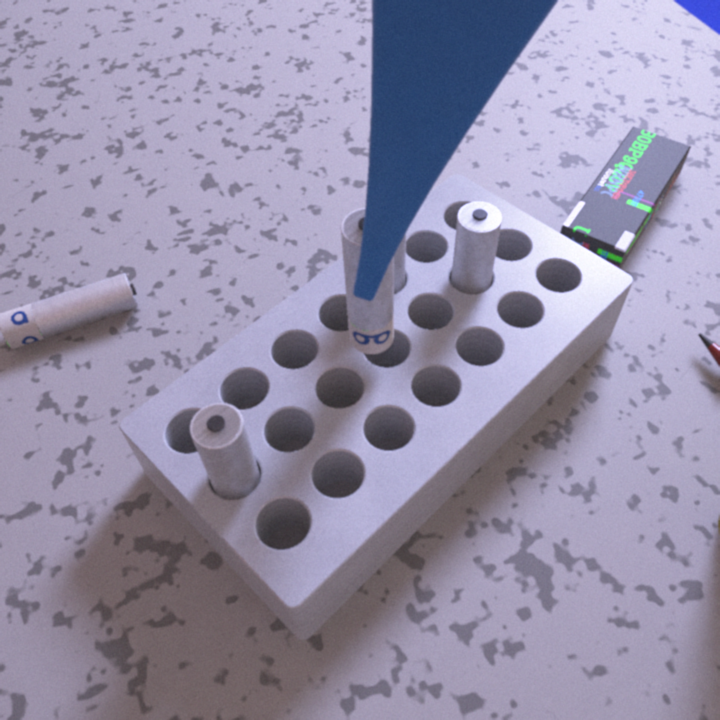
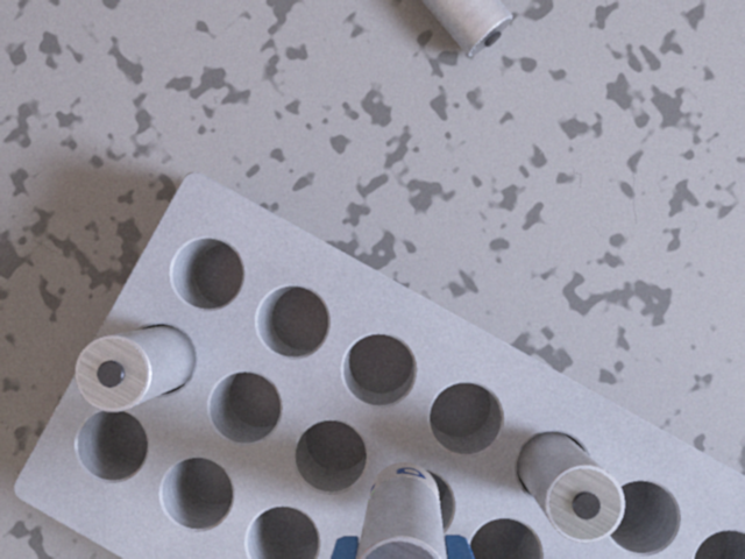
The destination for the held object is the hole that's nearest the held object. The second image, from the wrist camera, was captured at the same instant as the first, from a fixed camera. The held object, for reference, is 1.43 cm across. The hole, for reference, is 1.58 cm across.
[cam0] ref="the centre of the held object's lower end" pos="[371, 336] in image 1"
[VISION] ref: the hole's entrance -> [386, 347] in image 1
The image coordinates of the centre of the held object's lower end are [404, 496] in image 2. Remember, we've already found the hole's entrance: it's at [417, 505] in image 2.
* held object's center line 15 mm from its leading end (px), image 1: [370, 307]
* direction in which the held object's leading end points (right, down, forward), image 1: [0.04, 0.57, 0.82]
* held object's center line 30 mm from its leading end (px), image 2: [402, 542]
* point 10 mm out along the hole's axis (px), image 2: [418, 518]
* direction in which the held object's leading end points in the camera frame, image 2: [0.05, 0.01, 1.00]
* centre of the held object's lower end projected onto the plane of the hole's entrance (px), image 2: [403, 486]
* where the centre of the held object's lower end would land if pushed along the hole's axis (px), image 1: [372, 351]

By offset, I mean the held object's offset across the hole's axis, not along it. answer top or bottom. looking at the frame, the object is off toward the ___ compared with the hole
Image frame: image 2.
top

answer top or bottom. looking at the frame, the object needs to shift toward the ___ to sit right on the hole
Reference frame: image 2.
bottom

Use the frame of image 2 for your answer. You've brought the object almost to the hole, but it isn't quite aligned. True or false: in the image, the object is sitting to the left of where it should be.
True

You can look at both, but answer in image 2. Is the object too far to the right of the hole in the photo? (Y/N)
N

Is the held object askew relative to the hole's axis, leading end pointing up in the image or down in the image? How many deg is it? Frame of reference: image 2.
0 degrees

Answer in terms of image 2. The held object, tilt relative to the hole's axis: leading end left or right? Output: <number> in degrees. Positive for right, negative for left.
1

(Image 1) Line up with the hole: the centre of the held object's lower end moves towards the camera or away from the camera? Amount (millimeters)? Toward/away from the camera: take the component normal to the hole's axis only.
away, 1.7 mm
